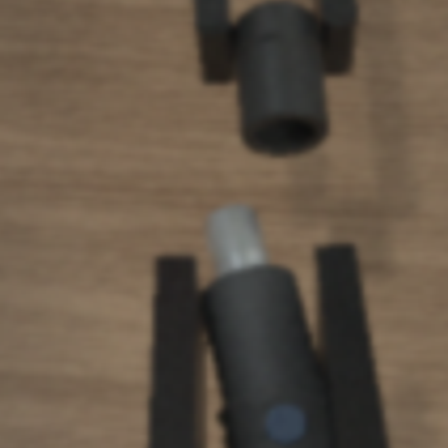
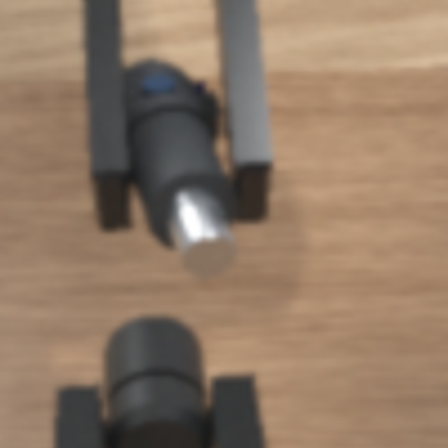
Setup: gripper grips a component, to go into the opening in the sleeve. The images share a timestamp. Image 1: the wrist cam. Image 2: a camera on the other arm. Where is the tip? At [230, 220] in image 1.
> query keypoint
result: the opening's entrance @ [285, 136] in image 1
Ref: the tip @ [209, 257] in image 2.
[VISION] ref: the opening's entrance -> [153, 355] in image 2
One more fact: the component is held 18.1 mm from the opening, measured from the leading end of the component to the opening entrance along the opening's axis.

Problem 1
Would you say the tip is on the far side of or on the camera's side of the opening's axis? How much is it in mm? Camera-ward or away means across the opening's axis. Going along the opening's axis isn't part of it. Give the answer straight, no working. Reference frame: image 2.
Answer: 5.7 mm to the camera's side

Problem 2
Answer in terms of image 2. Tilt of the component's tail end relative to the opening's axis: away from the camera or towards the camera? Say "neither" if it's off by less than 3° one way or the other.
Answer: towards

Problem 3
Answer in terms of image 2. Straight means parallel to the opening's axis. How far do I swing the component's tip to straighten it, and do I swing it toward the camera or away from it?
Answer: 5°, toward the camera

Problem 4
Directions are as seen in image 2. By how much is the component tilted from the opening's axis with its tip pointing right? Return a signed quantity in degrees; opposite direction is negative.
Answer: 9

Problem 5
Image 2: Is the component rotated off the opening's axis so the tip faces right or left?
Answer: right

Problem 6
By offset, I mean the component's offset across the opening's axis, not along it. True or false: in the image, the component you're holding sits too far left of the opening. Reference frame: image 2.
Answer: False
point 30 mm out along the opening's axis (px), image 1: [300, 295]
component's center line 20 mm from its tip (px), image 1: [256, 327]
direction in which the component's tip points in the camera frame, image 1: [-0.23, -0.89, 0.40]
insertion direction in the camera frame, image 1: [-0.08, -0.94, 0.33]
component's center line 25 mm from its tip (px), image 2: [178, 176]
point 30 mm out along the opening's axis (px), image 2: [145, 255]
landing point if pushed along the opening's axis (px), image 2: [218, 318]
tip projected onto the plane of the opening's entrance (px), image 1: [223, 123]

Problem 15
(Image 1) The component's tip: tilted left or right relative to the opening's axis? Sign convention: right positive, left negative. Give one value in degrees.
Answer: -9

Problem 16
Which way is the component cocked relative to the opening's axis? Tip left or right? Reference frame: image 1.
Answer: left
